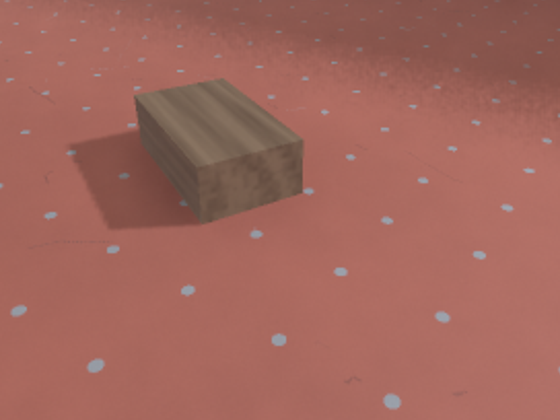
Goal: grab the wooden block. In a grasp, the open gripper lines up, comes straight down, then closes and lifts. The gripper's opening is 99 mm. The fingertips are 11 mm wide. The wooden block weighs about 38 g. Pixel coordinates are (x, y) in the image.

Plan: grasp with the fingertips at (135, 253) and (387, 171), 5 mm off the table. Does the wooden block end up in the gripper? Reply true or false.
false
